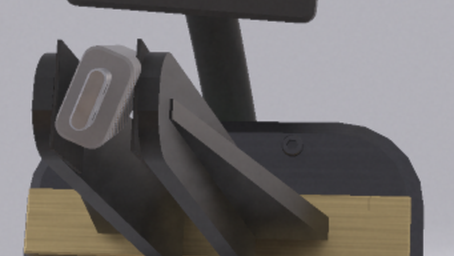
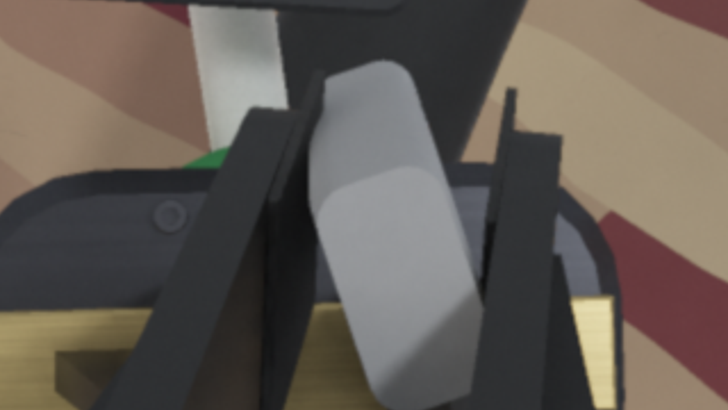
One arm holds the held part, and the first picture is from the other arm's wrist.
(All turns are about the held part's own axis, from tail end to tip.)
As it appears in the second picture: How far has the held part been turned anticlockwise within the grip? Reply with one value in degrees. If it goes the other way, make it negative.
23
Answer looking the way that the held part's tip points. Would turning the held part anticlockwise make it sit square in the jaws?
No
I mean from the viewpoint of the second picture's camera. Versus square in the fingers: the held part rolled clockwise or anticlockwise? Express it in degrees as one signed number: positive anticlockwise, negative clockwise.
23
